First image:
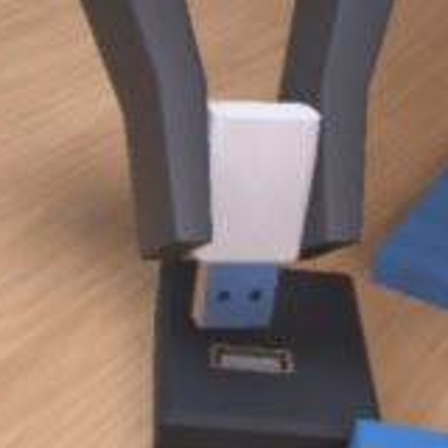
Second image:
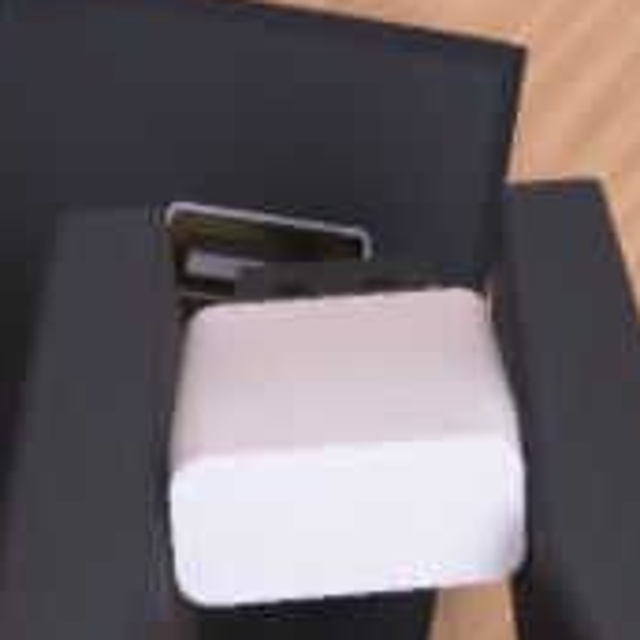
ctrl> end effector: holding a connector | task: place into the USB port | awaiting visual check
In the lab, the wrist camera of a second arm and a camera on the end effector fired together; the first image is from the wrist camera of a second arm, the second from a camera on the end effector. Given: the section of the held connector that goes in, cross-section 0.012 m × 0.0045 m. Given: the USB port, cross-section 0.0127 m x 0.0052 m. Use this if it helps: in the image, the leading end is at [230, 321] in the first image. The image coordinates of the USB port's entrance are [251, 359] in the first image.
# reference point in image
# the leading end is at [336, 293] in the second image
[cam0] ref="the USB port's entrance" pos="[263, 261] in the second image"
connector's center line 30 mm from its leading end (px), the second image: [347, 481]
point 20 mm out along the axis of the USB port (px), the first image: [271, 257]
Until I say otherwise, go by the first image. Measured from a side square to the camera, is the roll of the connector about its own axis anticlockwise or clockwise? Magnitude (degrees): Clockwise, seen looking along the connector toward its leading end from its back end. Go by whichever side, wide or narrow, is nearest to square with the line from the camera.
anticlockwise, 20.5°
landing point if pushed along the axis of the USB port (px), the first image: [224, 355]
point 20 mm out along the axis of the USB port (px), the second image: [270, 307]
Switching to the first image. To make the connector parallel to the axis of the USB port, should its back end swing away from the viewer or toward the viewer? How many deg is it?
toward, 9.6°
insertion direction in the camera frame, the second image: [-0.15, -0.03, 0.99]
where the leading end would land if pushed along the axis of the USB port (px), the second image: [331, 278]
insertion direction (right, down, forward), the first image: [-0.09, 0.75, 0.66]
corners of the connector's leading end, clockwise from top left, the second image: [236, 265], [431, 252], [434, 321], [241, 335]
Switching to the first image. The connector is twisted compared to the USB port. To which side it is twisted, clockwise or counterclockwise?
Counterclockwise
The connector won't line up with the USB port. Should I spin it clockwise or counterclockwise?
Spin it 13.1° clockwise.
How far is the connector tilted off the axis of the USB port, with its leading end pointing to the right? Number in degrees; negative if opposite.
1.4
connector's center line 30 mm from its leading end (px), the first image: [257, 141]
